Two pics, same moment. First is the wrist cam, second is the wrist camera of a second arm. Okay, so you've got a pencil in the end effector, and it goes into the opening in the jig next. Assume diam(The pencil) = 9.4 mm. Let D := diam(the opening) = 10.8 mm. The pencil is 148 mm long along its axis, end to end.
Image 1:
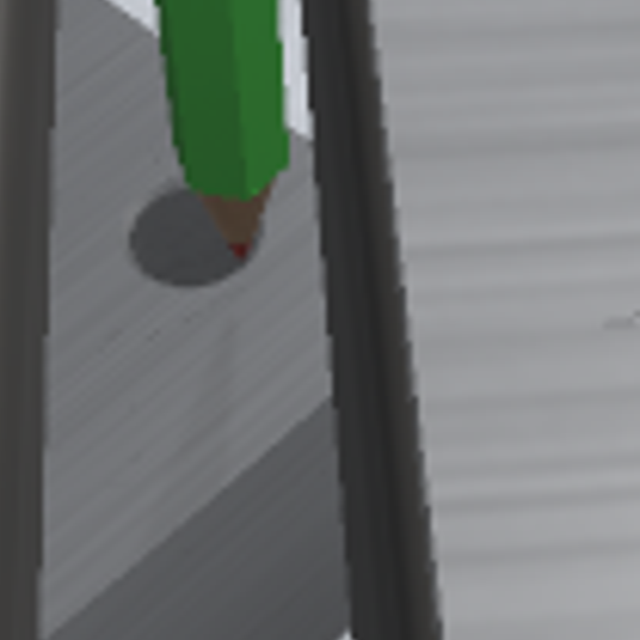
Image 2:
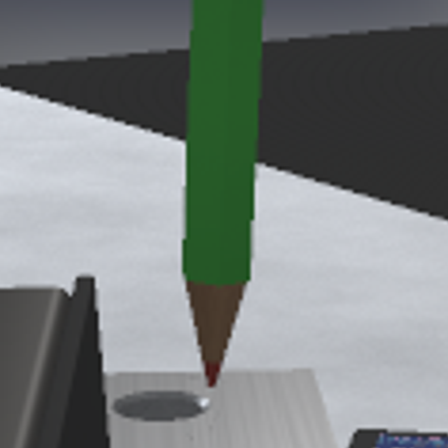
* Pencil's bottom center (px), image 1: (241, 254)
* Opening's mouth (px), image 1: (191, 231)
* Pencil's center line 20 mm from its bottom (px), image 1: (227, 112)
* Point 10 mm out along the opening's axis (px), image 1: (180, 160)
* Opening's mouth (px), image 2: (161, 405)
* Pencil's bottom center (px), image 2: (211, 386)
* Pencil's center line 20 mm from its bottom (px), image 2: (217, 231)
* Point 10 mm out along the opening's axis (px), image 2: (159, 329)
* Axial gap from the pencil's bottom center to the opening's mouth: 2 mm
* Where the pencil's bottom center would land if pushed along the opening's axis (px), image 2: (211, 404)
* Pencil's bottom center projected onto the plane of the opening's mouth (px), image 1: (243, 271)

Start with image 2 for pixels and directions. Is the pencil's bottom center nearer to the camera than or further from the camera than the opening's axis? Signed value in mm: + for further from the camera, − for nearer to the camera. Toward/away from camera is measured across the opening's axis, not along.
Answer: 0

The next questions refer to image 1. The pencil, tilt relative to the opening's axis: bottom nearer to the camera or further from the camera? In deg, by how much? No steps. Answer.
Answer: 2° further

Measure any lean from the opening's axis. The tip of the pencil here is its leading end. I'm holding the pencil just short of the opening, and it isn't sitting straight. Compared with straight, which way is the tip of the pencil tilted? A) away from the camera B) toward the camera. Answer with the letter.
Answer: A
